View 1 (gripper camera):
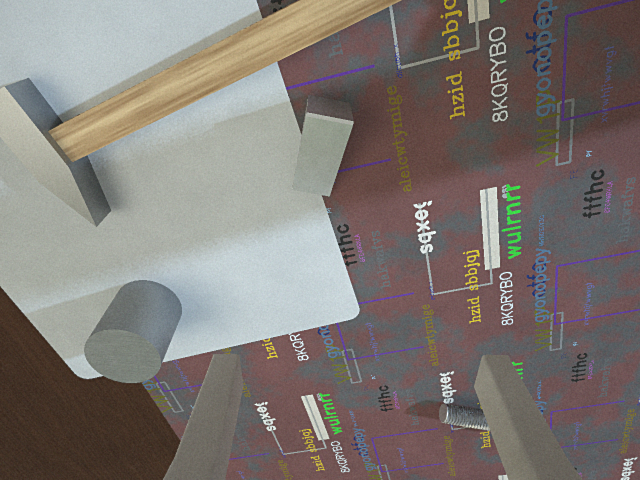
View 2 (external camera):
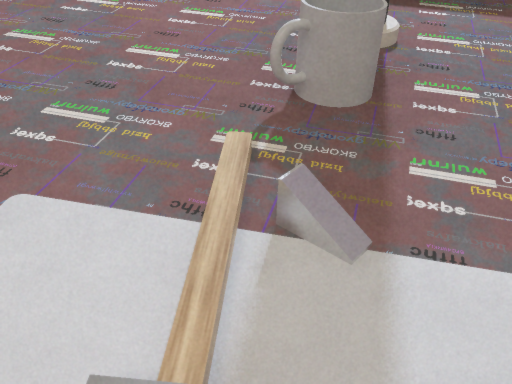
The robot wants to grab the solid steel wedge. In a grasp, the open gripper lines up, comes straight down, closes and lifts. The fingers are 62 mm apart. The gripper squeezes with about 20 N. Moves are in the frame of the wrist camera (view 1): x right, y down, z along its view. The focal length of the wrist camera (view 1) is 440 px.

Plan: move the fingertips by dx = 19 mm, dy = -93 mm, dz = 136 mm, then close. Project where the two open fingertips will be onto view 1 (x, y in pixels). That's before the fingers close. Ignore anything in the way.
(317, 137) and (425, 137)

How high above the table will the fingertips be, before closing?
6 mm

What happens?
A finger hits the solid steel wedge on the way in.

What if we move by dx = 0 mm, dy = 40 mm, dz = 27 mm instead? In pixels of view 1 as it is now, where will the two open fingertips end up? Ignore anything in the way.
(256, 469) and (447, 470)

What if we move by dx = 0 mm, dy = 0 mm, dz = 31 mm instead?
(257, 343) and (444, 344)
